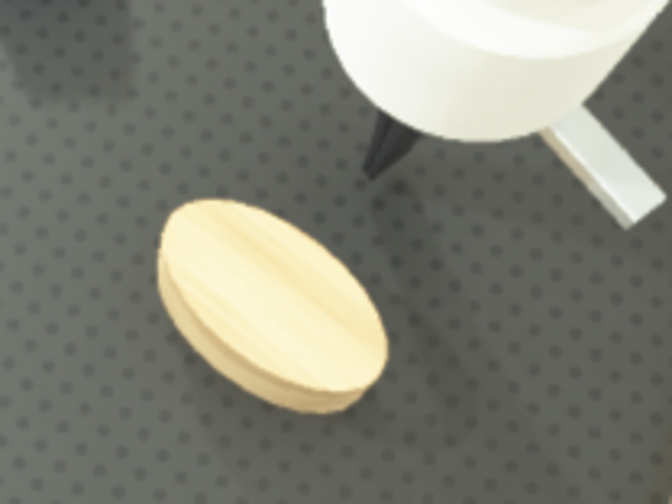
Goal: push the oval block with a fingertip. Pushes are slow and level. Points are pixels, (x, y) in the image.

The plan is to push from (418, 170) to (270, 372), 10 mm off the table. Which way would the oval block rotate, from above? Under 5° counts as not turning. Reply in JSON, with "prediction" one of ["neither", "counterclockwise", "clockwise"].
{"prediction": "clockwise"}
